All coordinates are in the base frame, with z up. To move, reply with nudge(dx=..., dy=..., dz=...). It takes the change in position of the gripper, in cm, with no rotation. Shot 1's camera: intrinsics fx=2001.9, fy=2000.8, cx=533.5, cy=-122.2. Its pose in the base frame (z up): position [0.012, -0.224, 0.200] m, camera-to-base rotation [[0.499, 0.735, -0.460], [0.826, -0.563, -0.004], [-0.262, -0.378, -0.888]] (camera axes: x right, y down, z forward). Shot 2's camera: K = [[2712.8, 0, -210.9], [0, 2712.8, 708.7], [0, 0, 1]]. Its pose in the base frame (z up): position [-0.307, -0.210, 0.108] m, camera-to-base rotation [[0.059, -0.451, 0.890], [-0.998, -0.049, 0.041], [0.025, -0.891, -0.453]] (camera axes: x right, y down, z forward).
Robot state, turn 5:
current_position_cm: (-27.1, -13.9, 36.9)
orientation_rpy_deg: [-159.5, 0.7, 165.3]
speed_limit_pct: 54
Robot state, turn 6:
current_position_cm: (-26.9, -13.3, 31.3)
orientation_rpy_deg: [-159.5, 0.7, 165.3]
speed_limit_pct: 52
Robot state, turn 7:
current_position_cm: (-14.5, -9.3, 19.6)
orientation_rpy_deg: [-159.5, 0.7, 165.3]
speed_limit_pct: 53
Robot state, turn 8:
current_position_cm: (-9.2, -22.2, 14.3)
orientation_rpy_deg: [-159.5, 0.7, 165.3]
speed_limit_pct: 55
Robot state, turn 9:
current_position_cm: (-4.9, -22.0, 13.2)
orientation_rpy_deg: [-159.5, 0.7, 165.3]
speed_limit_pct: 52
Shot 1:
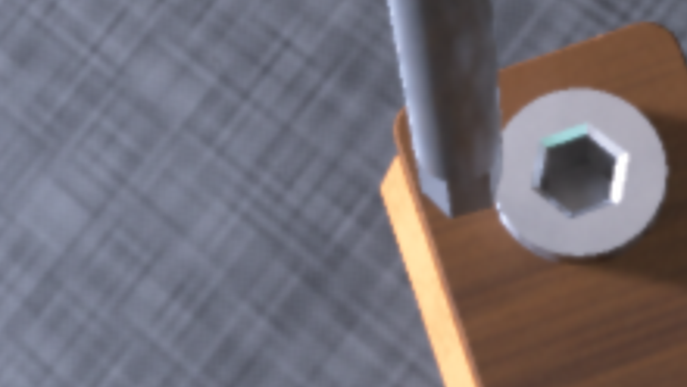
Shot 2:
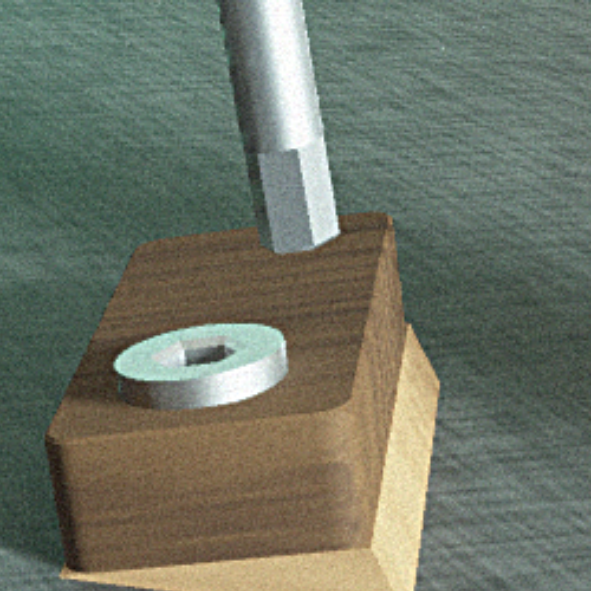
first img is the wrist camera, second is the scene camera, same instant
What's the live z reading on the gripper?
13.2

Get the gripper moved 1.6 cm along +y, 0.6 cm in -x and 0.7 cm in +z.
nudge(dx=-0.6, dy=1.6, dz=0.7)

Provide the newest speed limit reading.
52%

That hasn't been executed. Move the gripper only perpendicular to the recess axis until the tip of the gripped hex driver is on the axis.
nudge(dx=0.2, dy=1.1, dz=-0.3)

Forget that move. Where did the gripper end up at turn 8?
(-9.2, -22.2, 14.3)
